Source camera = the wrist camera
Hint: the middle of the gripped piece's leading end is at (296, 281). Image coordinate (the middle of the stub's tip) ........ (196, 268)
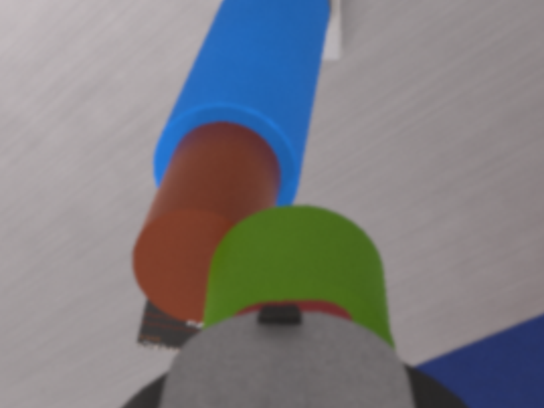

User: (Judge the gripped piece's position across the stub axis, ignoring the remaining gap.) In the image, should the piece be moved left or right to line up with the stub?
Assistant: Left

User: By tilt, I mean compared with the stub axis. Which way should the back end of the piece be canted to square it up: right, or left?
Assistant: It should be canted left.

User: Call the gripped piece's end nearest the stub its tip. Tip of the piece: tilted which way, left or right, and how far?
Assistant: 5.0° to the left
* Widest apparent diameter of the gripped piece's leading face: 175 px
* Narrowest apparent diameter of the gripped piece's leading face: 147 px
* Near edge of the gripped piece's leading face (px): (317, 205)
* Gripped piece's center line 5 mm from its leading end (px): (296, 299)
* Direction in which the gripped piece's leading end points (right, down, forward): [0.01, -0.63, 0.77]
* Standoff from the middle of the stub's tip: 1.3 mm
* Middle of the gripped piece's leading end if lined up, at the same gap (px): (194, 272)
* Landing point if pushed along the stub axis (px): (297, 276)
